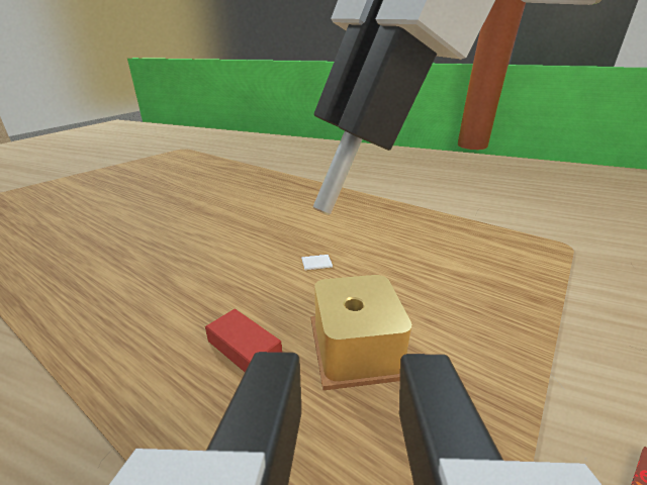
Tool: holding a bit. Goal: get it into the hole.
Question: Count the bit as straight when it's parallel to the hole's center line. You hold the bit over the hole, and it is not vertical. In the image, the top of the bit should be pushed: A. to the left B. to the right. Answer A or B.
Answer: A
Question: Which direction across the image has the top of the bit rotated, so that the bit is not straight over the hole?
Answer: Right
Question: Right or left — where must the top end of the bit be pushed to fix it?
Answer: It must be pushed to the left.
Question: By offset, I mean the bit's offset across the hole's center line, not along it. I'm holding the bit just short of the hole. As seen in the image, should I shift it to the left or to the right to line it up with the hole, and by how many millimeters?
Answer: To the right, 17 mm
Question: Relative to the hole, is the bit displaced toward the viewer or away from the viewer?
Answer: Away from the viewer
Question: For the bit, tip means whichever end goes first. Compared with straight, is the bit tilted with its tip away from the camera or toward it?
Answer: It's tilted with its tip toward the camera.
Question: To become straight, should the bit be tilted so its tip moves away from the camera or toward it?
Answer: It should be tilted so its tip moves away from the camera.
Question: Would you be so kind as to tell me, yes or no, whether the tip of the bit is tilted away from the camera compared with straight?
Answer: No
